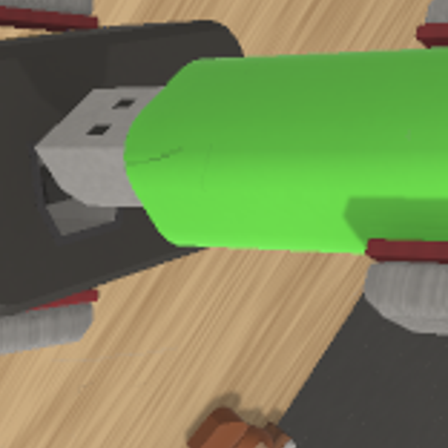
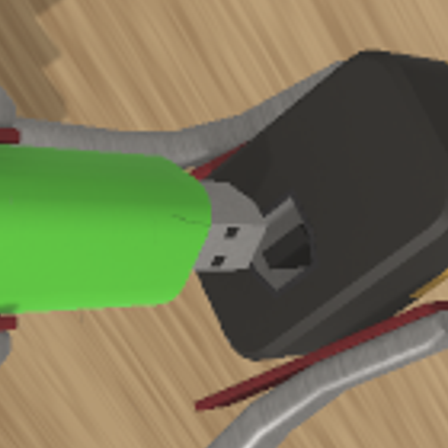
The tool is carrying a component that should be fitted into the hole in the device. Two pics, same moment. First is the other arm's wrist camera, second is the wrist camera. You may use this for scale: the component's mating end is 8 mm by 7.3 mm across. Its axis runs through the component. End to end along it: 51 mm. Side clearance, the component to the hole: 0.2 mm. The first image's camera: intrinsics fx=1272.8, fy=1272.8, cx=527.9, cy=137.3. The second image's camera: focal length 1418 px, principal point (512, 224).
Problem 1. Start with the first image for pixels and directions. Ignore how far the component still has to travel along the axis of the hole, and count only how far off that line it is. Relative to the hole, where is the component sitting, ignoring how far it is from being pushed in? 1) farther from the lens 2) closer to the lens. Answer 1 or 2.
2
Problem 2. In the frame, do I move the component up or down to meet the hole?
down
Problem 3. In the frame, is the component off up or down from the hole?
up
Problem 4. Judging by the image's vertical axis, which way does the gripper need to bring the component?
Down
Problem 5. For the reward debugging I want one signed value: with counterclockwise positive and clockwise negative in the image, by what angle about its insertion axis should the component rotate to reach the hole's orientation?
-29°
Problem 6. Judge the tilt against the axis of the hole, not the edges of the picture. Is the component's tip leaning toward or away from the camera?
It's leaning toward the camera.
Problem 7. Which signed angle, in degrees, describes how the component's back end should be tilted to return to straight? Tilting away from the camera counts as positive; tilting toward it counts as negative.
-2°
